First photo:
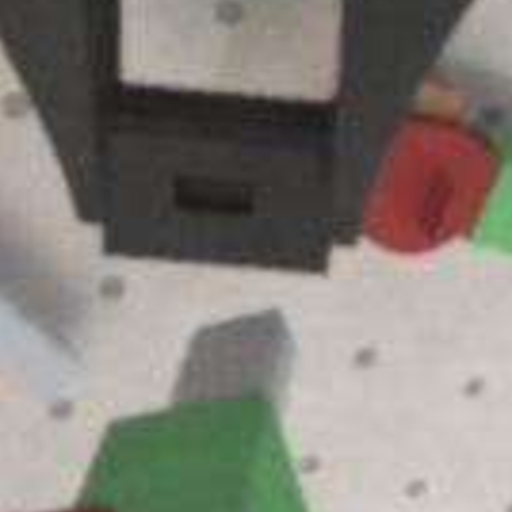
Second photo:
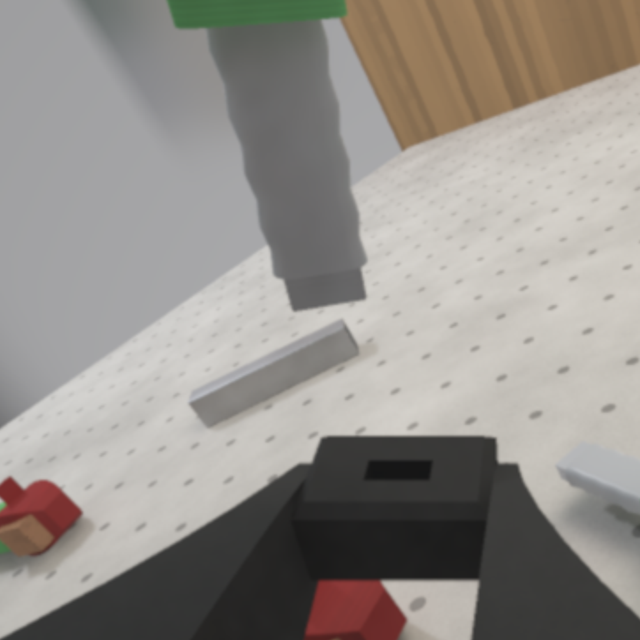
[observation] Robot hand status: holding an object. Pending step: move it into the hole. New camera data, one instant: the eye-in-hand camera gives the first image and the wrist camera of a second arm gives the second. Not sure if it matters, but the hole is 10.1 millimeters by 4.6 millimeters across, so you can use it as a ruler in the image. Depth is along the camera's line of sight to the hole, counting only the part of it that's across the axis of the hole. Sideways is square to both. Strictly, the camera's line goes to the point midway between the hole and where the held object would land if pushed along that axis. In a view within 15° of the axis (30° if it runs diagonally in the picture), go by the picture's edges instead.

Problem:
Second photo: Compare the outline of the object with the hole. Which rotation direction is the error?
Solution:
Counterclockwise

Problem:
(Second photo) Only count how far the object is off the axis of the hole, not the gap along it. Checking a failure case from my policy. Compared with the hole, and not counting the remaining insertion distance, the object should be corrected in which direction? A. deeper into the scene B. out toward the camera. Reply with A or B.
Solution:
B

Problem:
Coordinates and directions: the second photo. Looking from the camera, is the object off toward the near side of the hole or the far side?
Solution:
Far side

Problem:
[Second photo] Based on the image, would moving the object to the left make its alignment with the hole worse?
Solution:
Yes

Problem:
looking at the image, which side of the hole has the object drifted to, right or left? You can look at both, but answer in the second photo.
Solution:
left

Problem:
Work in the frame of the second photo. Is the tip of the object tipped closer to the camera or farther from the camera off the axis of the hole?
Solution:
Farther

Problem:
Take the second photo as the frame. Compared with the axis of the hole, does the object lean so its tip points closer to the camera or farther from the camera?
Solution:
Farther
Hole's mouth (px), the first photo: [213, 195]
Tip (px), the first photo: [246, 333]
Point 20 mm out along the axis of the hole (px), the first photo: [191, 254]
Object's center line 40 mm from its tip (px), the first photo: [200, 502]
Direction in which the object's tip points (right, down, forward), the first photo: [-0.01, -0.51, 0.86]
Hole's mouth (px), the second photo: [398, 470]
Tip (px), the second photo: [328, 298]
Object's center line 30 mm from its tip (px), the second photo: [271, 54]
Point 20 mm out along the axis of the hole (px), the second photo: [379, 362]
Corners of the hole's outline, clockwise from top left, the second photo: [368, 460], [433, 460], [429, 480], [362, 480]
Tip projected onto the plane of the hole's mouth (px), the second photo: [360, 443]
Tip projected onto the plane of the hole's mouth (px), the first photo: [268, 248]

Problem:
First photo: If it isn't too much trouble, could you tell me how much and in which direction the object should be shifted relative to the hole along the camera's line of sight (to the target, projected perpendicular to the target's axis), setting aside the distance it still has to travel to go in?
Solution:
4.3 mm toward the camera

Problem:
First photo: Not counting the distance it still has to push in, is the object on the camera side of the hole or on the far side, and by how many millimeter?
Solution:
On the far side, 4.3 mm.
